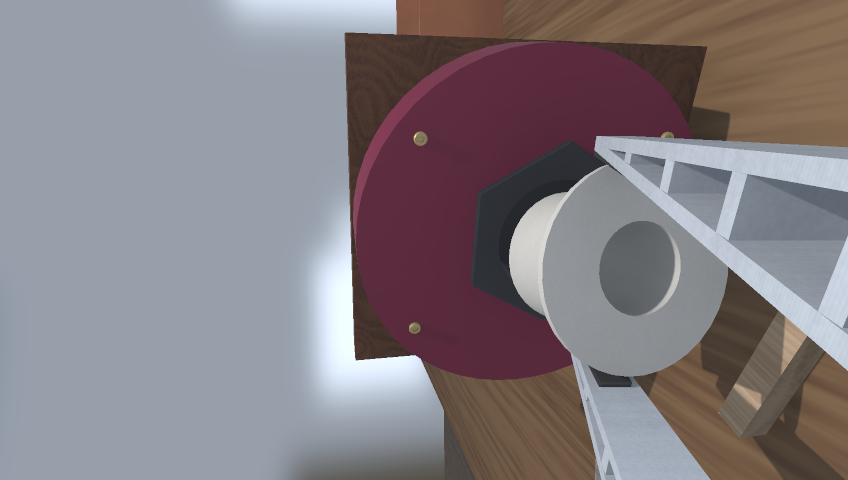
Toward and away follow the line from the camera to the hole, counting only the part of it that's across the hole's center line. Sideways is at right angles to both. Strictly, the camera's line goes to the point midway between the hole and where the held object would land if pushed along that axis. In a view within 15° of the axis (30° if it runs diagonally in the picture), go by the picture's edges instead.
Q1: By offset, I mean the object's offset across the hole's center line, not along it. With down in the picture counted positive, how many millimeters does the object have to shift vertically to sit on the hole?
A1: -1.8 mm
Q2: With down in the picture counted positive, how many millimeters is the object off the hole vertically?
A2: 1.8 mm
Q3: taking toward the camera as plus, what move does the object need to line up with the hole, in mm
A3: -1.6 mm
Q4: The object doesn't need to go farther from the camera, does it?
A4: Yes, it does.
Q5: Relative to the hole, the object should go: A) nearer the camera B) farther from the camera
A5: B
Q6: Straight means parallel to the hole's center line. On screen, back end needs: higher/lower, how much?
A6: Lower, 17°
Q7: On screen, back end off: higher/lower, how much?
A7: Higher, 17°
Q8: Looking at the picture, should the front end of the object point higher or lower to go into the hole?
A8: higher
